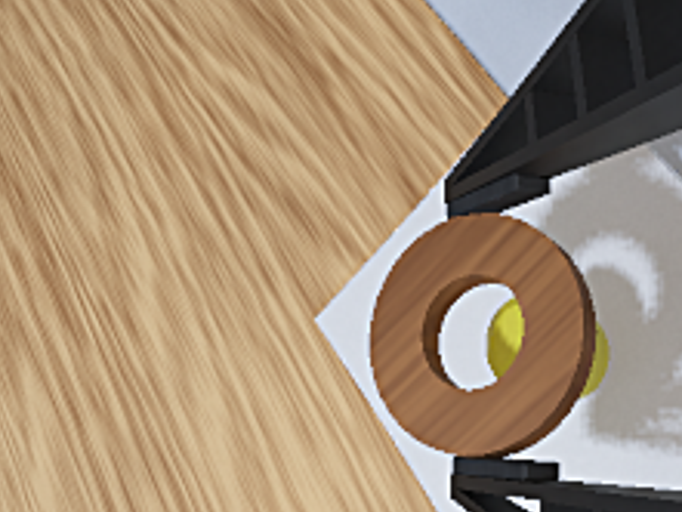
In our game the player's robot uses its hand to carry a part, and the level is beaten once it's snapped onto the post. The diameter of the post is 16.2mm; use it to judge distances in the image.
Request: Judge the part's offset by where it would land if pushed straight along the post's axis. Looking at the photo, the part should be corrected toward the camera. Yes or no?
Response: Yes
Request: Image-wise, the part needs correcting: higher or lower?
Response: Higher
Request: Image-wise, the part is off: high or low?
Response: Low
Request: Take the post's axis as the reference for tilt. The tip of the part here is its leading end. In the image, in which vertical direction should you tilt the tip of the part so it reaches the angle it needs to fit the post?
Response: Up
